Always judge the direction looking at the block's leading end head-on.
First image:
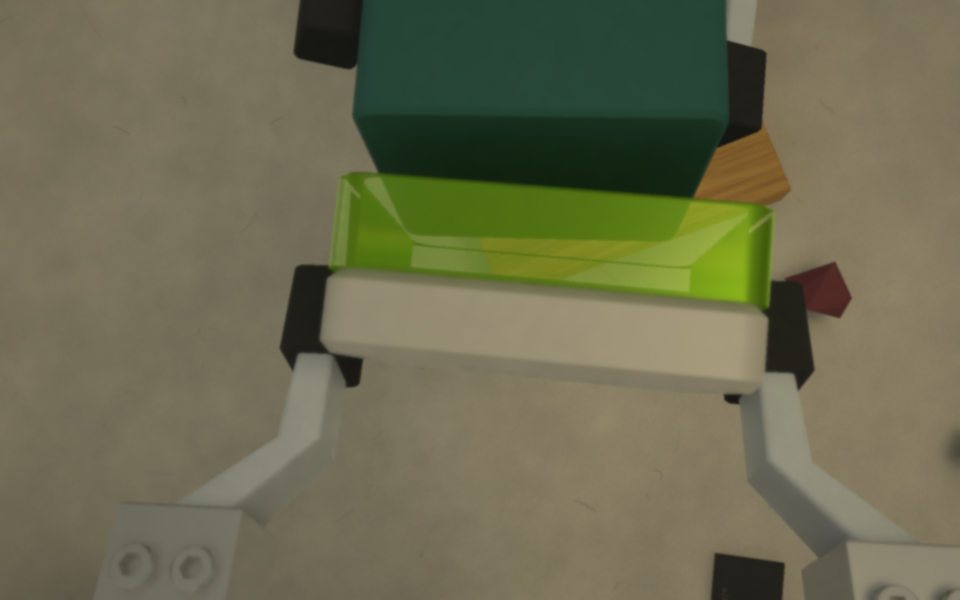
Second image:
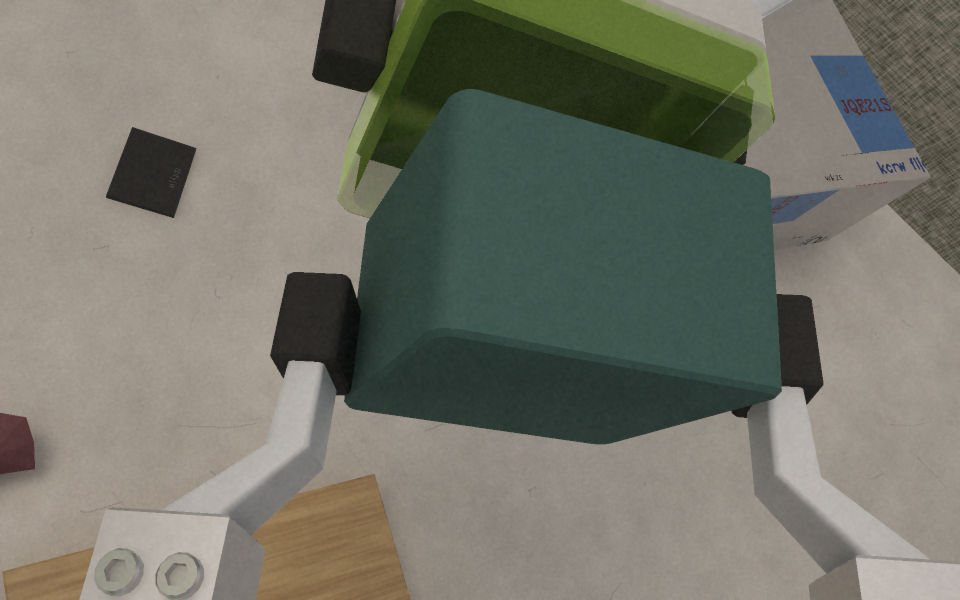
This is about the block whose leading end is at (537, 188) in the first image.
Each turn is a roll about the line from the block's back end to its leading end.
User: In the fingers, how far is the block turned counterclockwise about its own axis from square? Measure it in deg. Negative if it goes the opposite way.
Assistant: 24
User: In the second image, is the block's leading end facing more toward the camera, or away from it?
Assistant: away
